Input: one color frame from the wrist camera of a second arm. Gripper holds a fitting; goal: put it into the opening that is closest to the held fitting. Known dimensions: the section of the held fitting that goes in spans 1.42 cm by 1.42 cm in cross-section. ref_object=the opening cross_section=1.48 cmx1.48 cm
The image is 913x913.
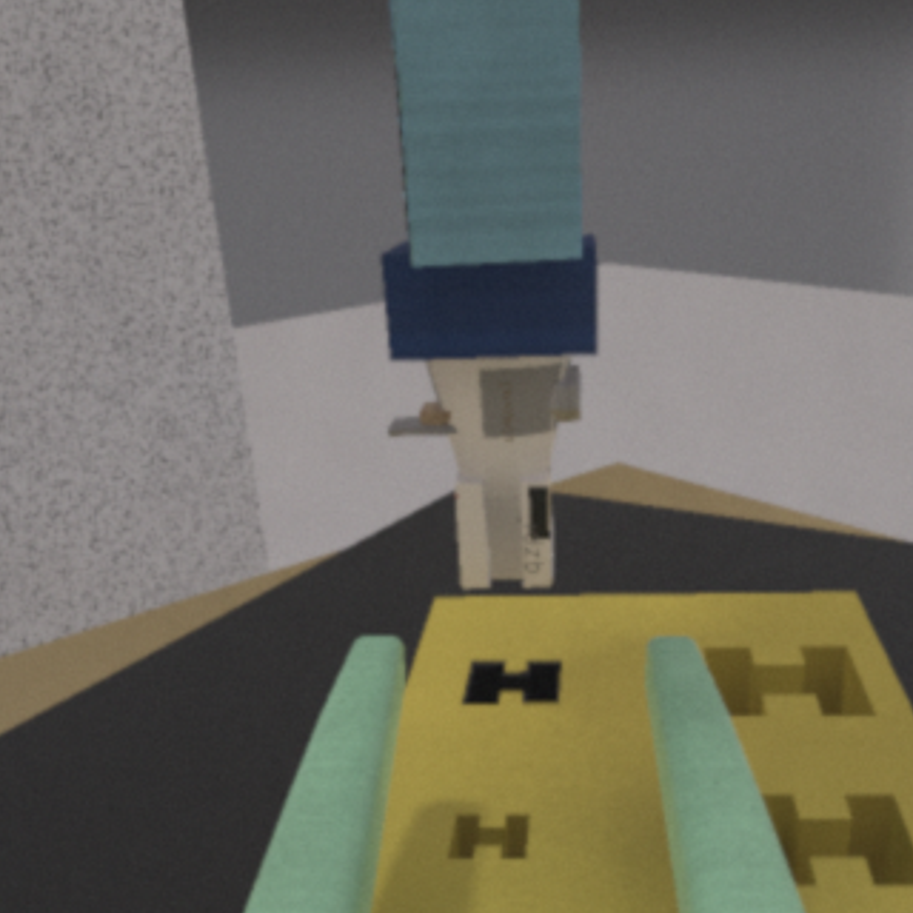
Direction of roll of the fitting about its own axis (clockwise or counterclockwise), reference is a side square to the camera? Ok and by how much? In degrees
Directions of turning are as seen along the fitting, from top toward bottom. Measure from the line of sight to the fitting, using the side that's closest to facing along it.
clockwise, 4°
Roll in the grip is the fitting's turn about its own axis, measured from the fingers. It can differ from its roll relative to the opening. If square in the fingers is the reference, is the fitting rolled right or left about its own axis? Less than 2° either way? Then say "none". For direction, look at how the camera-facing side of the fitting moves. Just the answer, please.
left
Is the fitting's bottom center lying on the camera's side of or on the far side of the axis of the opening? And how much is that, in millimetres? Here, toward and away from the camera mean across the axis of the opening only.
0 mm
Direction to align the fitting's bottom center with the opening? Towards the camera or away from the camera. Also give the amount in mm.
0 mm
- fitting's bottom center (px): (508, 573)
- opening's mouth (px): (513, 681)
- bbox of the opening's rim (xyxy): [466, 661, 558, 702]
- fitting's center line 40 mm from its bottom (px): (496, 317)
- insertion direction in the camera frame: [0.04, 0.88, 0.47]
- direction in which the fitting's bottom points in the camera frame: [0.04, 0.91, 0.42]
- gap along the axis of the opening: 20 mm
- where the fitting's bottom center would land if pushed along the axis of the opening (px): (514, 681)
